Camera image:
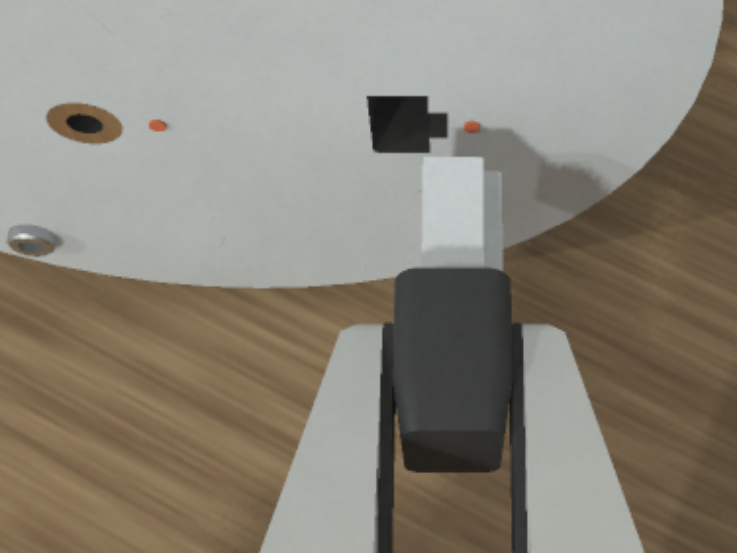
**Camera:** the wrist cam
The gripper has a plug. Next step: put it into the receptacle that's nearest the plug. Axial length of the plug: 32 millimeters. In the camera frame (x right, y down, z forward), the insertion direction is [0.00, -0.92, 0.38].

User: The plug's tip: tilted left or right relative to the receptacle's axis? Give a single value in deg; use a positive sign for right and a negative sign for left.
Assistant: 0.0
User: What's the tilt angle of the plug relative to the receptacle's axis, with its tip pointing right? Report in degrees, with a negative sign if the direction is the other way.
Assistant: 0.0
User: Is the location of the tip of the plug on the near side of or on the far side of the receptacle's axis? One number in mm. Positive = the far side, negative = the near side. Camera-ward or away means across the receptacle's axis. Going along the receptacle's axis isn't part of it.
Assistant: 1.0
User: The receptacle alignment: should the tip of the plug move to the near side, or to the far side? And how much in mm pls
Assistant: near side, 1.0 mm
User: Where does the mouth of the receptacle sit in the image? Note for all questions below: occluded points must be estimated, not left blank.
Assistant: (399, 125)
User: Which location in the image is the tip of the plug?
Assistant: (452, 181)
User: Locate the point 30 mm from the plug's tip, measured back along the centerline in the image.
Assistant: (452, 430)
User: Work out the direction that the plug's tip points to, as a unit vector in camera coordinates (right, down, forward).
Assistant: [-0.01, -0.93, 0.38]
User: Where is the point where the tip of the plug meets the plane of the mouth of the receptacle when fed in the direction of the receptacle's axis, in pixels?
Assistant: (452, 131)
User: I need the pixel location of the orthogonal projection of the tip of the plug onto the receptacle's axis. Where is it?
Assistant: (398, 176)
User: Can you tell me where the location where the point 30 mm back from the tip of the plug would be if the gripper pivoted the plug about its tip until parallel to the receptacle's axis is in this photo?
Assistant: (452, 429)
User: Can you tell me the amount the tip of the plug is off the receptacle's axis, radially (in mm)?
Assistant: 6.3 mm
